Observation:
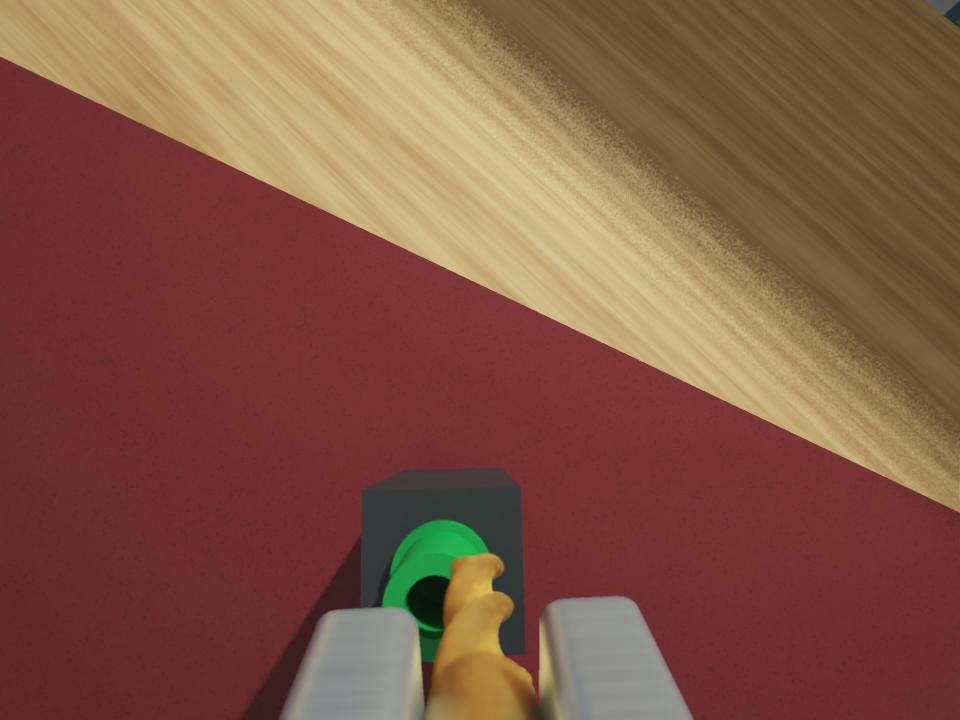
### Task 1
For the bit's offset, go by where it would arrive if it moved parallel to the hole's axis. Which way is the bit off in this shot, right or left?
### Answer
It's off to the right.
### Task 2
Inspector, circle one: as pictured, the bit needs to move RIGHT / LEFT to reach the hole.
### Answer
Left
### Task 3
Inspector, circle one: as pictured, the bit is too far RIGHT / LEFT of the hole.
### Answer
Right
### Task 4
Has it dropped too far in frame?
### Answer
No
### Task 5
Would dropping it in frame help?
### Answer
Yes
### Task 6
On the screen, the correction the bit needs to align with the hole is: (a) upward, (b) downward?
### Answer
(b) downward
